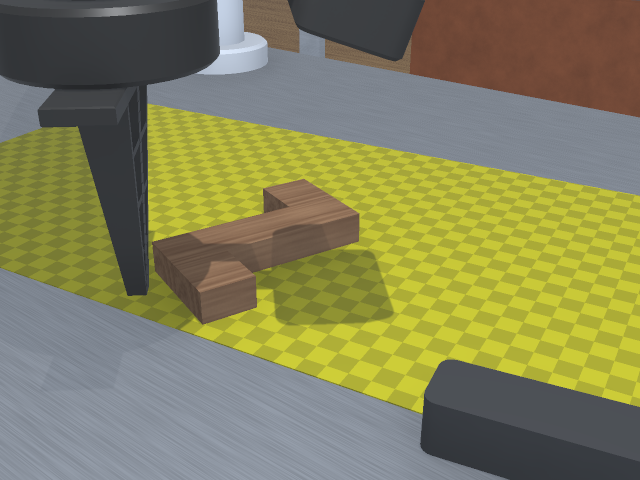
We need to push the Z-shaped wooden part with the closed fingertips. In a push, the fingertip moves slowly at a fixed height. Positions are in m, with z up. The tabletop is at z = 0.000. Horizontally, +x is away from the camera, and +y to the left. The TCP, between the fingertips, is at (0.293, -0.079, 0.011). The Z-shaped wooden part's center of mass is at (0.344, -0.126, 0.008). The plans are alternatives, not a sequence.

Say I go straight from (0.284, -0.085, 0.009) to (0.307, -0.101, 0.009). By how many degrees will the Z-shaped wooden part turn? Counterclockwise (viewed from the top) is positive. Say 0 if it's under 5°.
0

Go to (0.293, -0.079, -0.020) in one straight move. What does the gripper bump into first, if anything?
The table

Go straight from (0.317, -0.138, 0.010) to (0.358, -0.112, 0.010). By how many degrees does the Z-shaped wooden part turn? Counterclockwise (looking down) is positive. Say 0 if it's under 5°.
-26

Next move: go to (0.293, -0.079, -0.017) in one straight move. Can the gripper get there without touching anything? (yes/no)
no

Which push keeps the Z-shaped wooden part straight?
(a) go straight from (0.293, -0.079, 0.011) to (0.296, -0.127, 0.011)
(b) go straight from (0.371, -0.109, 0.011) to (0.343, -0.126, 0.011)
(b)

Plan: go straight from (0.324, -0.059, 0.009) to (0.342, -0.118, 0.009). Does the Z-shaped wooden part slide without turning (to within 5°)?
Yes

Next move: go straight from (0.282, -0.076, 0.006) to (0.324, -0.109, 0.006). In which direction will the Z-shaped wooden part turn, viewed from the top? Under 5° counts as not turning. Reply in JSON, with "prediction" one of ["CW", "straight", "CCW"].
{"prediction": "straight"}

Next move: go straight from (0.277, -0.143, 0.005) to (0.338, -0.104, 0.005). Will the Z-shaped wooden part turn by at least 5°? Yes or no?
Yes

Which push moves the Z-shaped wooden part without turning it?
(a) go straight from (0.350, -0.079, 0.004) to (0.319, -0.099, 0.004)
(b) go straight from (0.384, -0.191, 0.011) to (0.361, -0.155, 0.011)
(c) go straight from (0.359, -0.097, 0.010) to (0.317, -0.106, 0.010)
(b)

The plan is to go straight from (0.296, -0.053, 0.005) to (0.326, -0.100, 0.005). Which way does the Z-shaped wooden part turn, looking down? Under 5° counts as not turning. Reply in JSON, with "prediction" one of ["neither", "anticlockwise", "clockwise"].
{"prediction": "neither"}

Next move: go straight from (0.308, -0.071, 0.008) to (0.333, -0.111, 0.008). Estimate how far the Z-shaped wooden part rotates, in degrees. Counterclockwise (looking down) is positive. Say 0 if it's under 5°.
0

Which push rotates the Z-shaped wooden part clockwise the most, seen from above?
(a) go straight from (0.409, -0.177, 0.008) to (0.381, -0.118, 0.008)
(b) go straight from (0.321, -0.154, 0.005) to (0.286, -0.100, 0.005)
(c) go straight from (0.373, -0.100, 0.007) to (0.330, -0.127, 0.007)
(b)

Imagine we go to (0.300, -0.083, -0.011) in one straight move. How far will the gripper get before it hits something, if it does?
About 0.012 m
